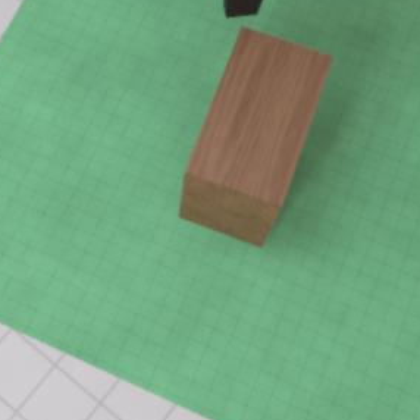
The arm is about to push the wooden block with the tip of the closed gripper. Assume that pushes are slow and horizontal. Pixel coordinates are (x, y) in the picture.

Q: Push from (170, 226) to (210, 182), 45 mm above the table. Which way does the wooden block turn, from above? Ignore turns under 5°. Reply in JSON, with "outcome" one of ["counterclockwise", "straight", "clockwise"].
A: {"outcome": "straight"}
